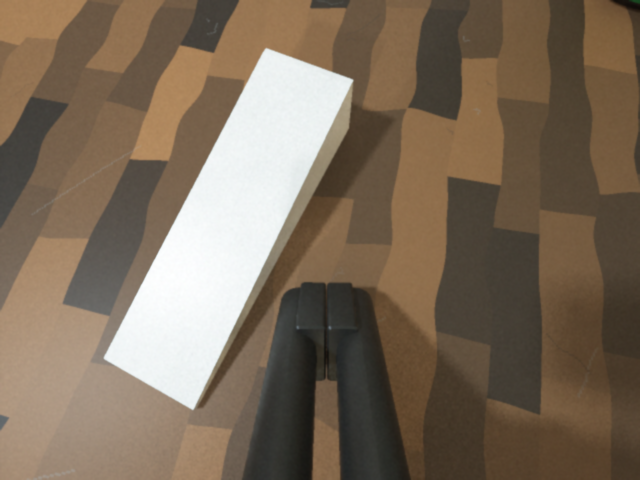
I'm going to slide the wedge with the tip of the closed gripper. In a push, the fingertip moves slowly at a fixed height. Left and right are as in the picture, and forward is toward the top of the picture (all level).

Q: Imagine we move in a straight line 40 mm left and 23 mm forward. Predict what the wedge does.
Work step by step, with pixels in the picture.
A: The push goes from (326, 306) to (208, 238).
In the picture, it goes mostly left.
The center of mass is at (258, 185). Projected to the push's height, it's at (259, 189).
The push's line passes below the center of mass.
Pushing left, below the center of mass, turns it clockwise.
Answer: It slides, and turns clockwise by about 35° (seen from above).

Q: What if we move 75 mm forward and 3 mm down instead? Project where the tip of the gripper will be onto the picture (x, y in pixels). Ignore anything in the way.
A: (325, 118)

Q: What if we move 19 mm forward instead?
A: (326, 248)

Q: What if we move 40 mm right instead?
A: (451, 305)

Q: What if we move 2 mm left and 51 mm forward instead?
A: (318, 166)

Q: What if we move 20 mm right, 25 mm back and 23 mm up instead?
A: (416, 399)
